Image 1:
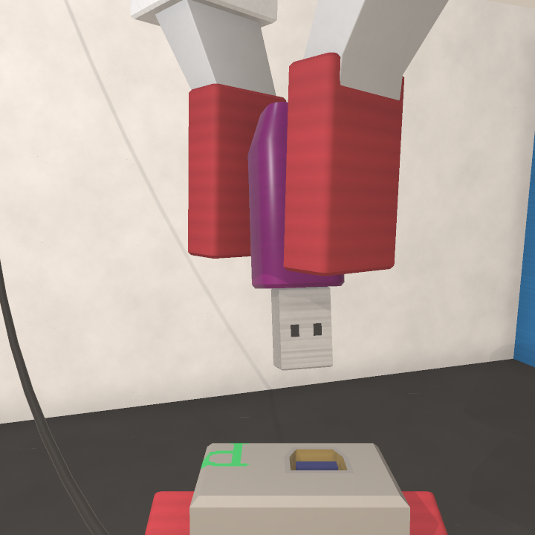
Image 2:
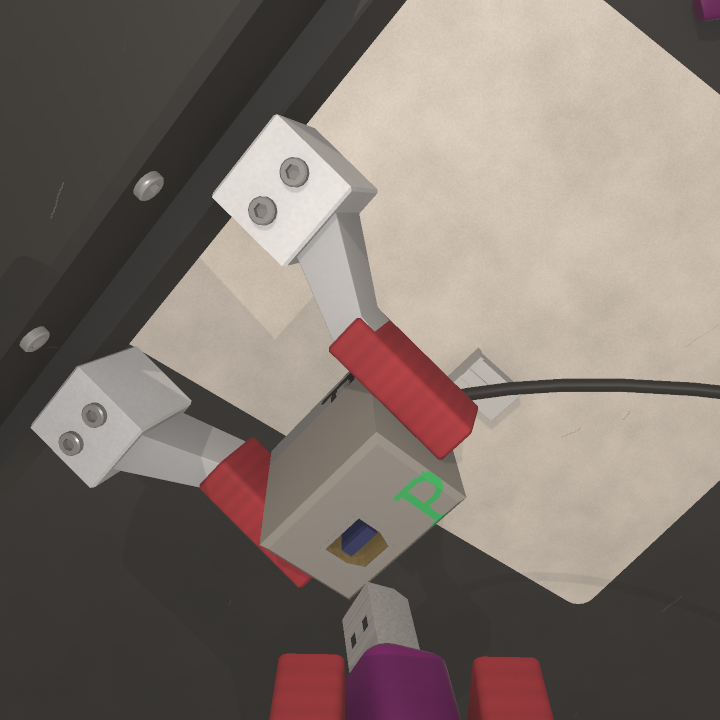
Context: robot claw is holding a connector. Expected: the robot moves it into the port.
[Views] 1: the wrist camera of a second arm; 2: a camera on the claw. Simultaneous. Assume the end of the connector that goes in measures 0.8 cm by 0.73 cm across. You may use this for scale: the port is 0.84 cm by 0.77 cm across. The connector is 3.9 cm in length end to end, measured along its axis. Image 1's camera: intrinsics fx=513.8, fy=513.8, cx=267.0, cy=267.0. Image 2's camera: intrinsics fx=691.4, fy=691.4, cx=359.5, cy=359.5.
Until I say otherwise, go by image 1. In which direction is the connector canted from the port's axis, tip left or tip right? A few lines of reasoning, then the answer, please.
Tip at [299, 365]
10 mm back along its center line: [297, 300]
If it were straight, that would be at [300, 300]
The difference has a component of 2.6 px left
At about 6.52 px/mm, that's 2.6 / 6.52 = 0.4 mm
Its rear end leans asin(0.4 / 10) = 2° that way, so its tip points right
Answer: right

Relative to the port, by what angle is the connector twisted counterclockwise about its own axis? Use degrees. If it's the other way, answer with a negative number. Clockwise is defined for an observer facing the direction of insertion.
+15

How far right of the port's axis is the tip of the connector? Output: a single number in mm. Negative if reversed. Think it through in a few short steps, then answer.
Tip at [299, 365], port at [316, 459]
Gap along the axis ≈ 14.8 mm
Pushed straight in, it lands at [299, 459]
Its miss has a component of 17.2 px left
Scale that way ≈ 6.46 px/mm
Offset = 17.2 / 6.46 = 2.7 mm
Answer: -2.7

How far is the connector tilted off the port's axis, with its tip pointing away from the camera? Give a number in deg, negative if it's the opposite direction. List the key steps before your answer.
If it were straight, the connector would be seen about 76° from end-on
It's seen about 81° from end-on
Its rear end leans 81 - 76 = 5° farther from the camera, so its tip points closer to the camera
Answer: -5
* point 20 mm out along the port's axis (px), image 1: [317, 331]
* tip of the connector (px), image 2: [376, 605]
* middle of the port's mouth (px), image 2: [359, 545]
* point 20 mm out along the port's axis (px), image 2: [365, 644]
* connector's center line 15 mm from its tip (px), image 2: [394, 698]
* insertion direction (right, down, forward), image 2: [-0.04, -0.45, 0.89]
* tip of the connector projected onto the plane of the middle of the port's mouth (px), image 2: [370, 536]

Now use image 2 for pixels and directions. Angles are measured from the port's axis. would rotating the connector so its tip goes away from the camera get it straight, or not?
yes
